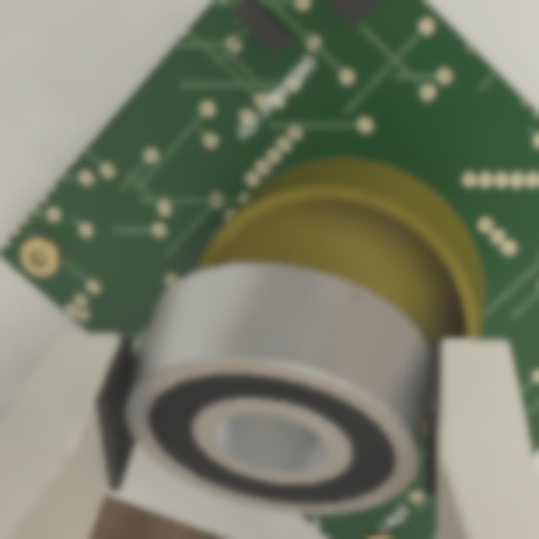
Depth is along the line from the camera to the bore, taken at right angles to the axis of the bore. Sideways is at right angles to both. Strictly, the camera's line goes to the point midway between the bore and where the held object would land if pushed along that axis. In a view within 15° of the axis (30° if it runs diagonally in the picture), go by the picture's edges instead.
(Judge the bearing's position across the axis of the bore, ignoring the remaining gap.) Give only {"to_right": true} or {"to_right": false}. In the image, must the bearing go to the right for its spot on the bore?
{"to_right": true}
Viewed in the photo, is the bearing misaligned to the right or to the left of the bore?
Left
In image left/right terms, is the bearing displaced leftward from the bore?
Yes
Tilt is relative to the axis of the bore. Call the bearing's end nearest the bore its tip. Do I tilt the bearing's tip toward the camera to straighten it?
No.
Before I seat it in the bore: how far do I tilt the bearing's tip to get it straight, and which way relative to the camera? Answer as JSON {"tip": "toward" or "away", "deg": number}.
{"tip": "away", "deg": 31}
